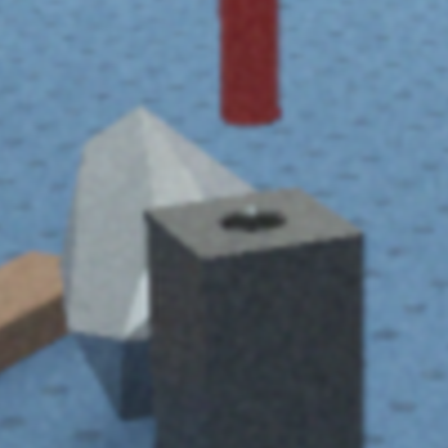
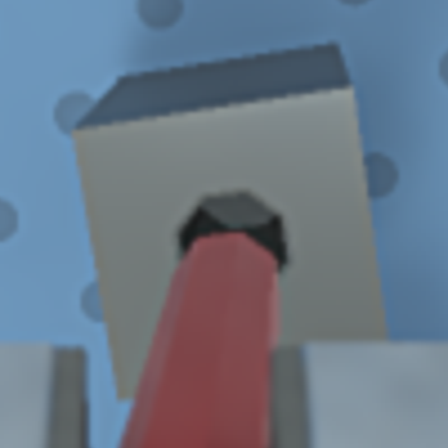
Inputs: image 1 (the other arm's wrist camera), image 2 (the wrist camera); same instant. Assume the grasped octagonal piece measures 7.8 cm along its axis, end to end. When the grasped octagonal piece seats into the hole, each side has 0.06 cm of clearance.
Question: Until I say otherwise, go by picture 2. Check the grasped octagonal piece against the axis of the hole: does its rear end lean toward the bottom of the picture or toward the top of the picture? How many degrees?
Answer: 0°

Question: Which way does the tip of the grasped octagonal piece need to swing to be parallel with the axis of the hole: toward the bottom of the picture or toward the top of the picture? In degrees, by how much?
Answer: 0°

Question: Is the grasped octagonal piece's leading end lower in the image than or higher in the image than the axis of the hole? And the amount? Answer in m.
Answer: 0.000 m
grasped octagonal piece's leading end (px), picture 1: (250, 120)
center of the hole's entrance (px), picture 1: (252, 220)
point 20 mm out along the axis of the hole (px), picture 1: (249, 82)
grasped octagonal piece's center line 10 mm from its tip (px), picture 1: (249, 50)
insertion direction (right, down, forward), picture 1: [-0.03, 0.85, 0.52]
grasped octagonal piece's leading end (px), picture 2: (227, 283)
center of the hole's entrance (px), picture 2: (232, 247)
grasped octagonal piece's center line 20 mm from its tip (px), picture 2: (217, 341)
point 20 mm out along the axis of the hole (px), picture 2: (225, 296)
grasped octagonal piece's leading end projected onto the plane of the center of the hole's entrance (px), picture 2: (232, 249)
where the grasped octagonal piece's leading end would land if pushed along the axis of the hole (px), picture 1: (252, 220)

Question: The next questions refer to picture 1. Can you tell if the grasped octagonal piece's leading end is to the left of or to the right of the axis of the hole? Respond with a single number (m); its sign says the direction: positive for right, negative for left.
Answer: 0.000
